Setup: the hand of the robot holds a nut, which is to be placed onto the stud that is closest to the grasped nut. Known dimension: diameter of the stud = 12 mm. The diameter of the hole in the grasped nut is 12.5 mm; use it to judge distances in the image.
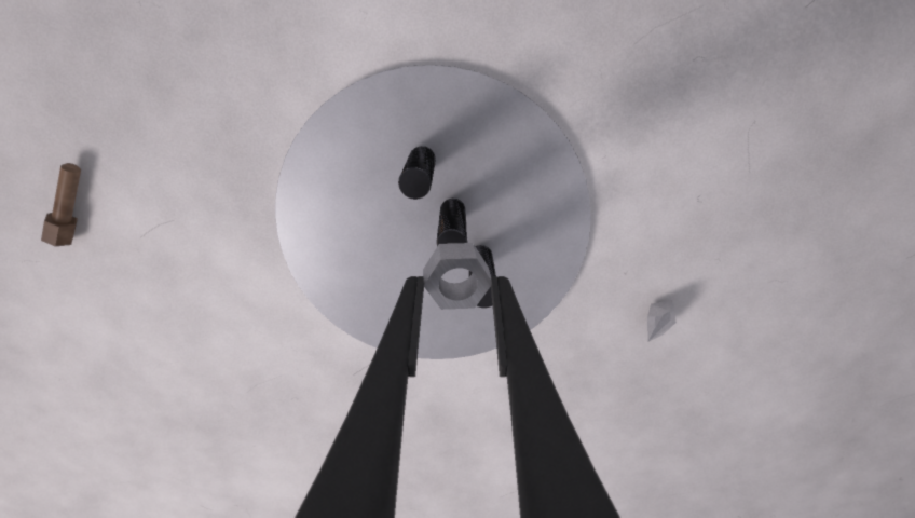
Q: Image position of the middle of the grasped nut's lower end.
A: (455, 267)
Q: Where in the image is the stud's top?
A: (451, 243)
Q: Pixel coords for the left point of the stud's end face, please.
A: (436, 243)
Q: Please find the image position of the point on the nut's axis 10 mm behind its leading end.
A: (458, 284)
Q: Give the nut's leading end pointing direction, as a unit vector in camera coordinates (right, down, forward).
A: [-0.09, -0.51, 0.85]
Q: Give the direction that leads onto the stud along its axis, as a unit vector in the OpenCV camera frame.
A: [0.00, -0.44, 0.90]
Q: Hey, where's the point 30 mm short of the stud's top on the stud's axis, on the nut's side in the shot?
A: (450, 283)
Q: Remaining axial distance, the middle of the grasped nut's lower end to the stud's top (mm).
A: 19 mm
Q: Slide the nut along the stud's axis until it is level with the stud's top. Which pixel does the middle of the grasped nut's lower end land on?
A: (455, 244)
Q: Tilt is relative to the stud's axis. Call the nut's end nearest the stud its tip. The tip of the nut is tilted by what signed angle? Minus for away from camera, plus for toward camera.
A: +4°
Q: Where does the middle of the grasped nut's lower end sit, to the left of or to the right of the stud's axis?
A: right
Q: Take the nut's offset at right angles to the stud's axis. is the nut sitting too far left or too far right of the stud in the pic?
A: too far right
